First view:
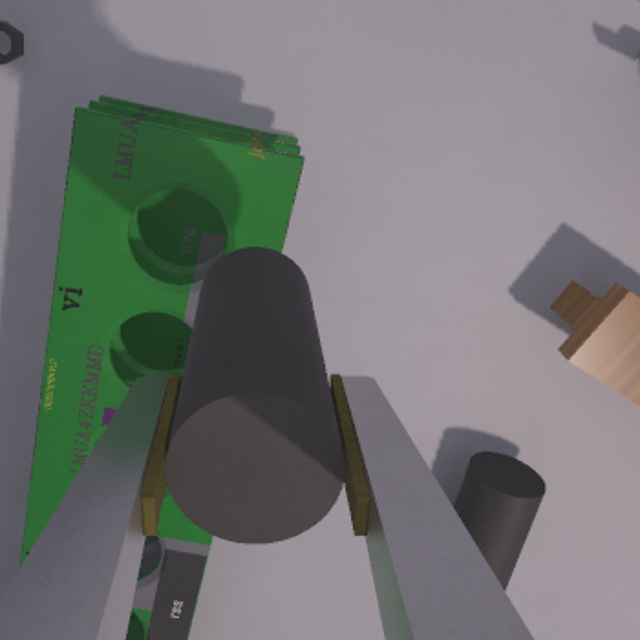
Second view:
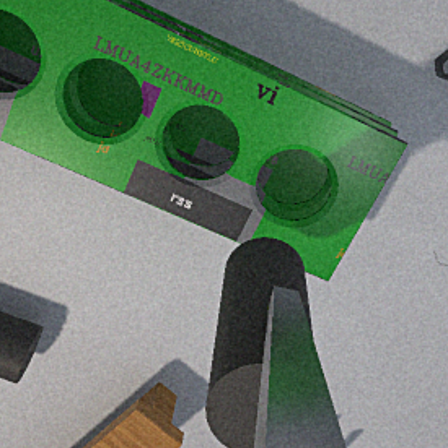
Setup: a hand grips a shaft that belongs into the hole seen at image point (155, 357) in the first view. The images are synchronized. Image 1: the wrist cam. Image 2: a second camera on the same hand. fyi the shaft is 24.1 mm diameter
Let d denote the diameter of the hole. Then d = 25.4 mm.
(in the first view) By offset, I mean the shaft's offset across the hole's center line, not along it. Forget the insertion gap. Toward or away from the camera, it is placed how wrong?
Too much toward the camera
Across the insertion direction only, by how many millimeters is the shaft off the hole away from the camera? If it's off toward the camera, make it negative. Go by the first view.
-32.4 mm
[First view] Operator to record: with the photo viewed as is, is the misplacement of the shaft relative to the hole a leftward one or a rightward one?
Rightward
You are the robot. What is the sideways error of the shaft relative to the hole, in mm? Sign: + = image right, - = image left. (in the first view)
+21.1 mm
